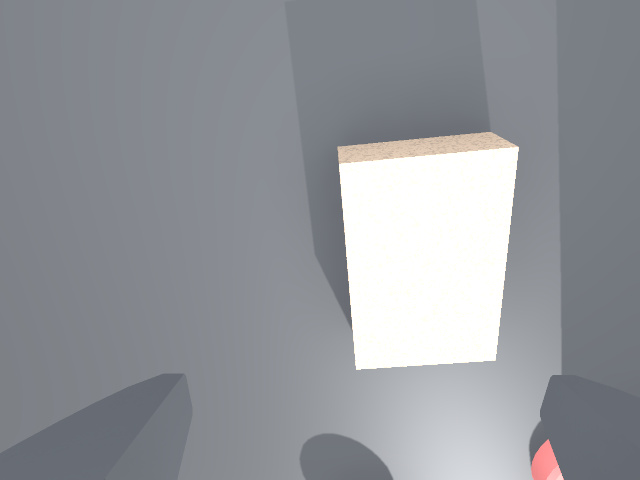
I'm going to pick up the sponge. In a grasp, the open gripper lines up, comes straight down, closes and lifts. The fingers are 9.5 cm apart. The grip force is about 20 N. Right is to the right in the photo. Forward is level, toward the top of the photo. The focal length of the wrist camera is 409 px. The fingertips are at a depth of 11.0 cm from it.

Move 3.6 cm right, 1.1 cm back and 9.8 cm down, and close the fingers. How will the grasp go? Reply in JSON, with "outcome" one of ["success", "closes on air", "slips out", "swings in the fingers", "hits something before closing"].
{"outcome": "success"}

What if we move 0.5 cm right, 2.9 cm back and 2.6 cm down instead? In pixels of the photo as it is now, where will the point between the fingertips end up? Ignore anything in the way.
(368, 395)

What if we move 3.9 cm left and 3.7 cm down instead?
(244, 309)
